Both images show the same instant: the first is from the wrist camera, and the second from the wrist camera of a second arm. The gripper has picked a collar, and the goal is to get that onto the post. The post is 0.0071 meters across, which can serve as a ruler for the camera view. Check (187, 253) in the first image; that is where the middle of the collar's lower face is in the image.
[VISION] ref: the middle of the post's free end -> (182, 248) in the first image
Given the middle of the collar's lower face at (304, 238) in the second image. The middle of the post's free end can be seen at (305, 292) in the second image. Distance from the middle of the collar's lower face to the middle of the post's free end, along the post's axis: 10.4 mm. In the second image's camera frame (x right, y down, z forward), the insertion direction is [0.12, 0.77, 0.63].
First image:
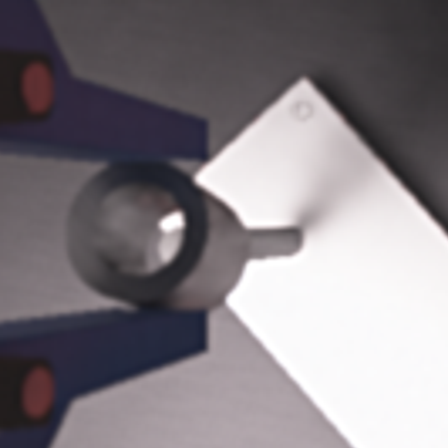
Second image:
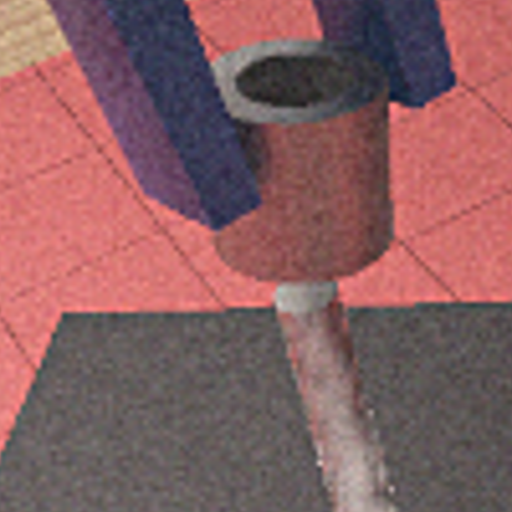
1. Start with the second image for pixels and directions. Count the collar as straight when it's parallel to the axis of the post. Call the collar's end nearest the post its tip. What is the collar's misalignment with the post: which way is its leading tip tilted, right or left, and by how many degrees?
Left, 10 degrees
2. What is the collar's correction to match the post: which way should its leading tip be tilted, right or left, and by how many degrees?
Right, 10 degrees
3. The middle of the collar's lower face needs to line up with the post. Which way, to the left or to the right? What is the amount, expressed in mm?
1 mm left
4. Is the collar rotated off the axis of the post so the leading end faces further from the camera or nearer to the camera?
Nearer
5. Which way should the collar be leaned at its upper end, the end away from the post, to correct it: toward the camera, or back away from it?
Toward the camera
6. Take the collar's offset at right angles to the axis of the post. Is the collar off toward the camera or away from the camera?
toward the camera
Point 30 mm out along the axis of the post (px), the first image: (100, 252)
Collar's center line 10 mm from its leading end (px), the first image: (161, 241)
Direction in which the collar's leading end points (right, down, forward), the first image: [0.07, 0.19, 0.98]
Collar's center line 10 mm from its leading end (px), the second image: (299, 155)
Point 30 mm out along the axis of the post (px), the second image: (243, 68)
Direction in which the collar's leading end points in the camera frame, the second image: [-0.02, 0.85, 0.52]
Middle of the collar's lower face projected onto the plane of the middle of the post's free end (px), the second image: (324, 311)
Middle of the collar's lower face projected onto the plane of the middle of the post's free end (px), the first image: (210, 251)
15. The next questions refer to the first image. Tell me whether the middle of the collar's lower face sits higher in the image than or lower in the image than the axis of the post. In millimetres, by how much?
1 mm lower
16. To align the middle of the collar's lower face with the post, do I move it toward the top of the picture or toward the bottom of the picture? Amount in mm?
1 mm up
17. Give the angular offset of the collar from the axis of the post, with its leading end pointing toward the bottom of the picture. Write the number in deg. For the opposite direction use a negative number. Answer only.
11
